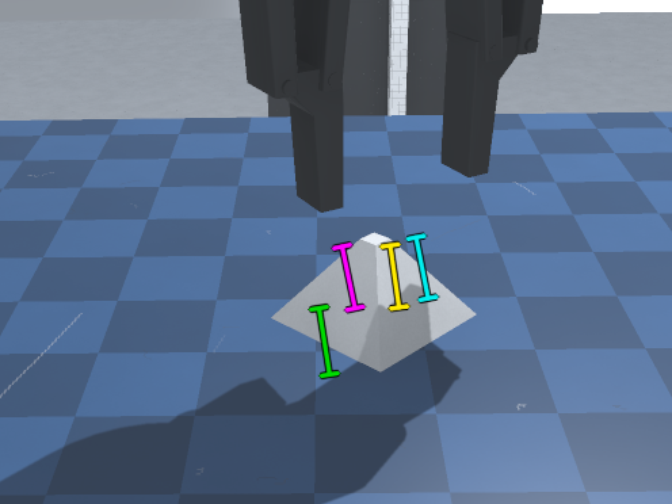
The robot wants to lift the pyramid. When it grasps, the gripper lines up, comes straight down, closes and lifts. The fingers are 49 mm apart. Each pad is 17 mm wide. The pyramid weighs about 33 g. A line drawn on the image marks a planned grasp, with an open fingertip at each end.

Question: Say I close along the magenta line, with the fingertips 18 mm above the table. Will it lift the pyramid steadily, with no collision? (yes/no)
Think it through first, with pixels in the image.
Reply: Open fingertips: [342, 246] and [355, 308]
Way in: clear.
The fingers overlap it by 14 mm from their tips.
They meet a corner or a slope.
That's too steep for friction to hold.
Answer: no
